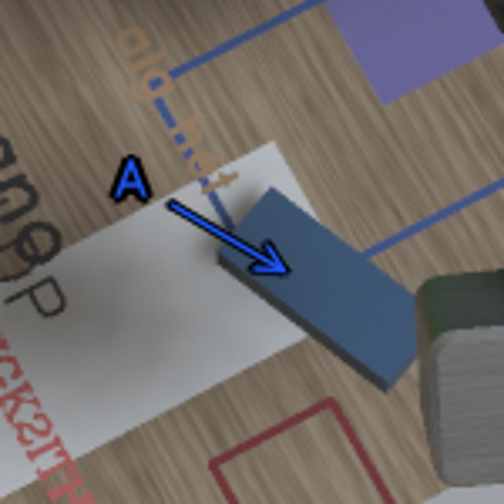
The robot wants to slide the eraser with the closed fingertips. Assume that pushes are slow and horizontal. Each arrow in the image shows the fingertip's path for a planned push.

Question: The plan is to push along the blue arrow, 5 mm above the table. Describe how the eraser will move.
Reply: It slides along with almost no turn.
